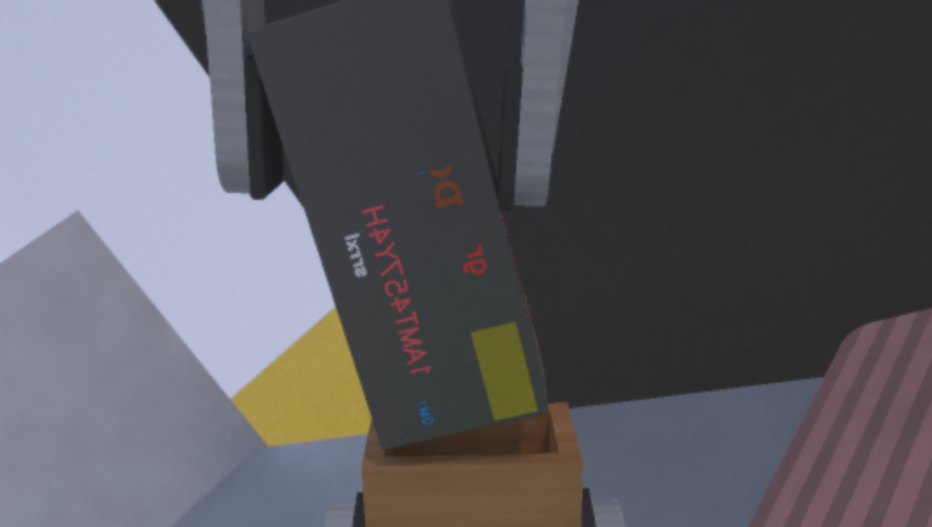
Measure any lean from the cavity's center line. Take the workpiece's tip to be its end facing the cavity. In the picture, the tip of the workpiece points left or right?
right

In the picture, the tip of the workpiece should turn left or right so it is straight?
left

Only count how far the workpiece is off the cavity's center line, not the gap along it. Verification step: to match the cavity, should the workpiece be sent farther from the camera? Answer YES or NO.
YES

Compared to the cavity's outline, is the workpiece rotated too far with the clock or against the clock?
with

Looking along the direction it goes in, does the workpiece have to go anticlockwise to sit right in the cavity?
Yes

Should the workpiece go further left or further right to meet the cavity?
right
